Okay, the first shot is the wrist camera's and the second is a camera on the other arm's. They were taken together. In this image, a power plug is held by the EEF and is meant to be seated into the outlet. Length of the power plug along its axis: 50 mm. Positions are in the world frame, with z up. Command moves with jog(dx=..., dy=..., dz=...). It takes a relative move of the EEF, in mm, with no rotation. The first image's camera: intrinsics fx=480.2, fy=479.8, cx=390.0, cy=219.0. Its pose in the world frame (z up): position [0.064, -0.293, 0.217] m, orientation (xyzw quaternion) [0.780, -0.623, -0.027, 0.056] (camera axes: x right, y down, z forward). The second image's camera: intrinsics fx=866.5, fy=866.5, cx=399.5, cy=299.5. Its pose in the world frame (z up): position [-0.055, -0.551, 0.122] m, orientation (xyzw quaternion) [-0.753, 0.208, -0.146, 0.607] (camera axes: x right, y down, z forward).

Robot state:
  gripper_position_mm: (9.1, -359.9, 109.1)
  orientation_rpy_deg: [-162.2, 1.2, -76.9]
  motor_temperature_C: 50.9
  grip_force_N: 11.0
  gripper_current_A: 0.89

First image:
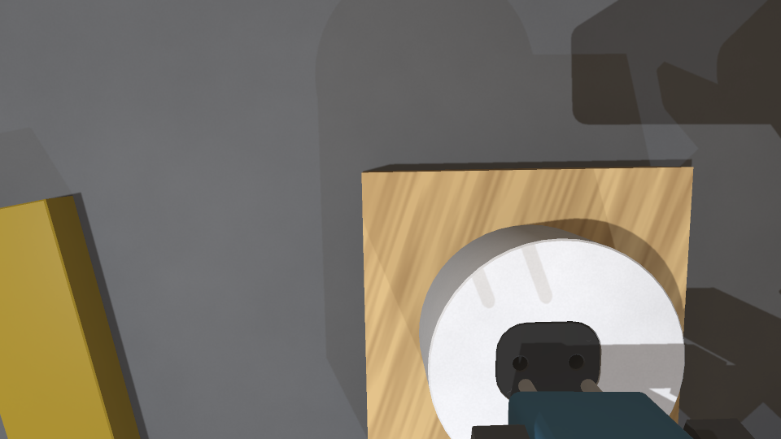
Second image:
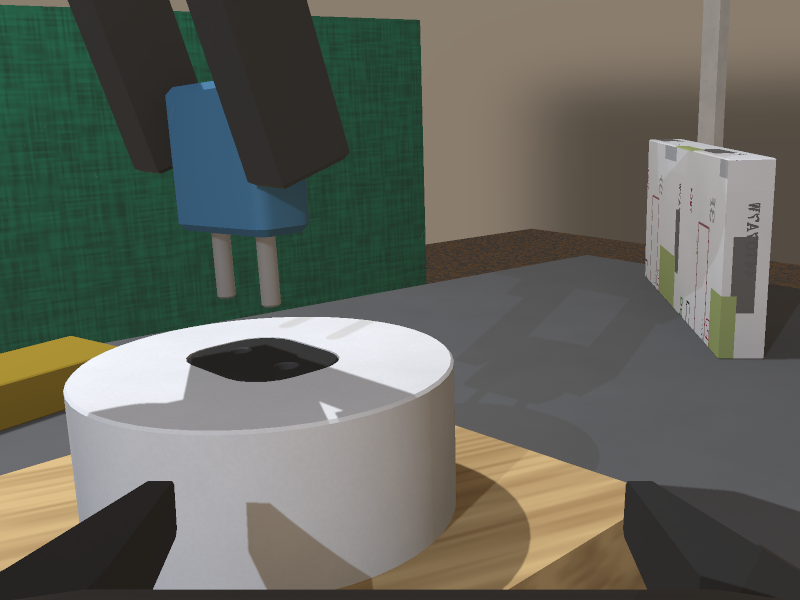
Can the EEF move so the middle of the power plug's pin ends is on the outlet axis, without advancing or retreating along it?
jog(dx=1.7, dy=-2.1, dz=0.0)
